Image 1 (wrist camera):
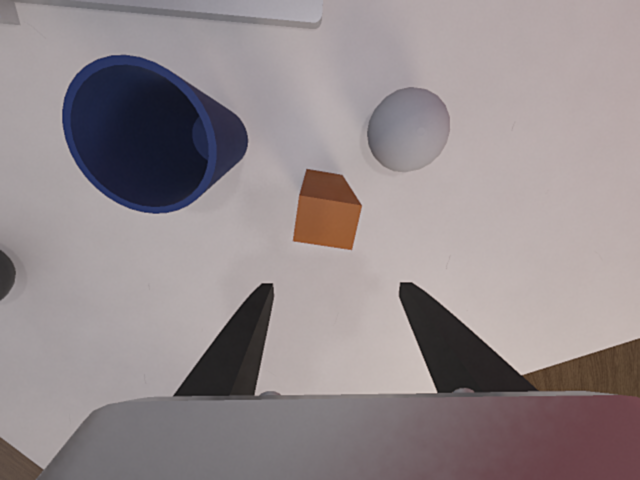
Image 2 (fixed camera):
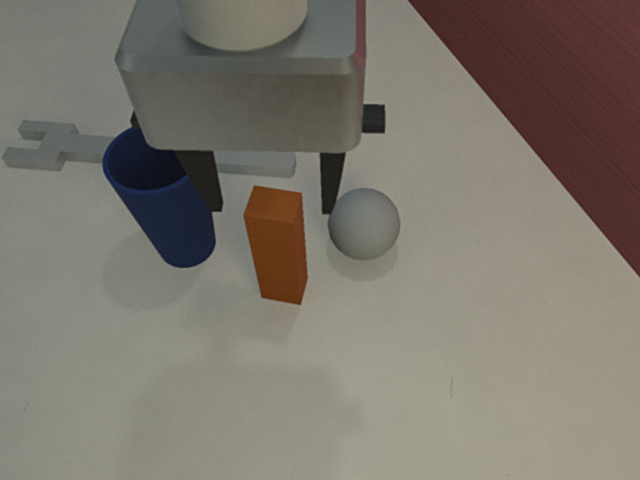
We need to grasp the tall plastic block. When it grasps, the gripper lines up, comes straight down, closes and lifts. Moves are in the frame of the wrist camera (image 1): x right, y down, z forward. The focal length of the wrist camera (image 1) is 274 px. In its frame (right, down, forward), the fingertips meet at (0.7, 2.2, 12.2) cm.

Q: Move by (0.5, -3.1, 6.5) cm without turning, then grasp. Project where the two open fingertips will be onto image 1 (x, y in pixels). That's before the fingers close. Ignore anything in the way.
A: (297, 227) and (378, 227)

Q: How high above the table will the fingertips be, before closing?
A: 6.0 cm

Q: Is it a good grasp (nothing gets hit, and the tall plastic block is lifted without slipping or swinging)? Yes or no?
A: No

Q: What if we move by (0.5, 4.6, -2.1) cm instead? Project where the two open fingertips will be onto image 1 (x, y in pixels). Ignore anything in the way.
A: (277, 422) and (427, 420)

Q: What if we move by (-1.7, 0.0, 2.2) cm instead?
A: (247, 282) and (354, 281)
